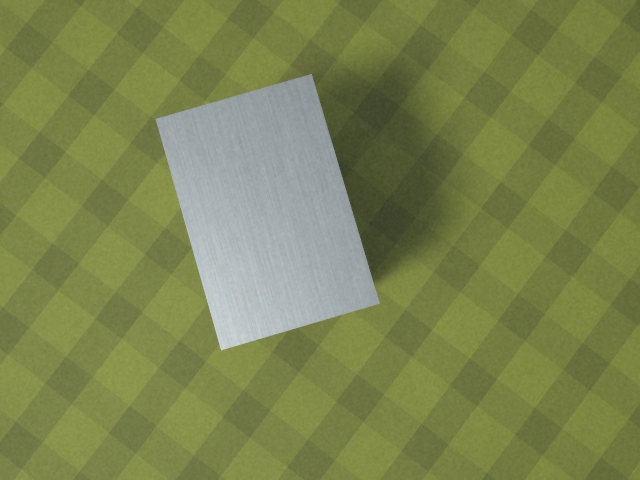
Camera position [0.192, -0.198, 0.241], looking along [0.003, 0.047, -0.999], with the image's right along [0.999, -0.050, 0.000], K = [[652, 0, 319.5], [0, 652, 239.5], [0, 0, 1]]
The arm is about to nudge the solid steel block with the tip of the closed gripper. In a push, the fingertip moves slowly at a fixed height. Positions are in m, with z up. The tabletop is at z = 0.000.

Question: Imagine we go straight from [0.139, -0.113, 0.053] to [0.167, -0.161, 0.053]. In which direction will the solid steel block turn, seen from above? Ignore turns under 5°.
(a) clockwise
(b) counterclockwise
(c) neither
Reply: c
